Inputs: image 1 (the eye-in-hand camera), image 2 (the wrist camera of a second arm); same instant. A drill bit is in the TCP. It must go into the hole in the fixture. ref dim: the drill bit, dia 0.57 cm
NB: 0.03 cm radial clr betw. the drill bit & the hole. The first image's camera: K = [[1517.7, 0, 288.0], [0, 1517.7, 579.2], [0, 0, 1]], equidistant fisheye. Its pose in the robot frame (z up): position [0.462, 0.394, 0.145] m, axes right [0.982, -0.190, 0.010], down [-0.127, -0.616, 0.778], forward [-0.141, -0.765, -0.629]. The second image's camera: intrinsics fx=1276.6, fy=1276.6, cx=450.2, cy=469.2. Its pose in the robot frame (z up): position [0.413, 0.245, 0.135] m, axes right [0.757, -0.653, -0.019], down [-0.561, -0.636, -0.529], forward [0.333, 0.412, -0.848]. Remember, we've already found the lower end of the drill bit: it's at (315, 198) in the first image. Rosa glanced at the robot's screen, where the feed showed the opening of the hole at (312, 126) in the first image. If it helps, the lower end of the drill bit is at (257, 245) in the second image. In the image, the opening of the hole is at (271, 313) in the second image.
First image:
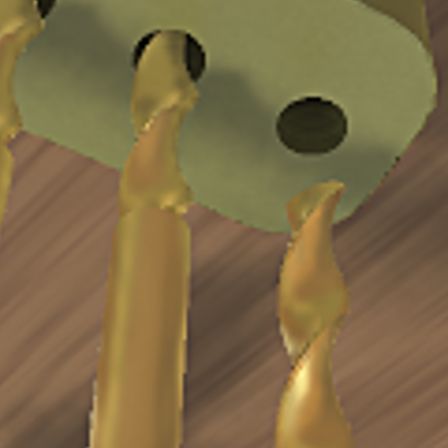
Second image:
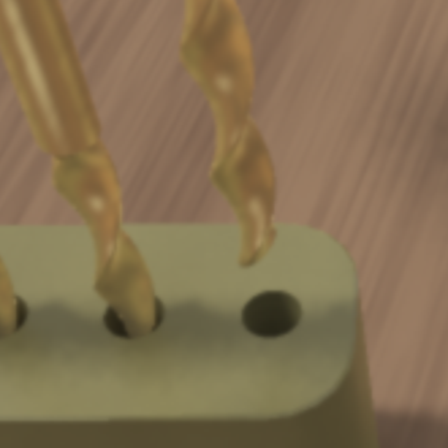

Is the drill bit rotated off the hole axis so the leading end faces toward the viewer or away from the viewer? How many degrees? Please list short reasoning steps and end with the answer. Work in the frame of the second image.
If it were straight, the drill bit would be seen about 43° from end-on
It's seen about 38° from end-on
Its rear end leans 43 - 38 = 5° toward the viewer, so its leading end points away from the viewer
Final answer: away, 5 degrees
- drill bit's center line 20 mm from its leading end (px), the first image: (314, 379)
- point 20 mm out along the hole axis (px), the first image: (317, 270)
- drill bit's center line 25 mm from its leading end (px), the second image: (214, 47)
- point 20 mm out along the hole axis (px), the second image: (240, 170)
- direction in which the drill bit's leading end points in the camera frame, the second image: [0.00, 0.45, 0.89]
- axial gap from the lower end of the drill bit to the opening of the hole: 10.3 mm
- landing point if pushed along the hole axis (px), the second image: (272, 314)
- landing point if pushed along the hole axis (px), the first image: (312, 128)

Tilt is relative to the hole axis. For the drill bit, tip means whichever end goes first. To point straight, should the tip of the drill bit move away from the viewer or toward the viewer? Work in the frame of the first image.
away

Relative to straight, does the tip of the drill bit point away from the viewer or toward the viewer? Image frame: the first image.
toward
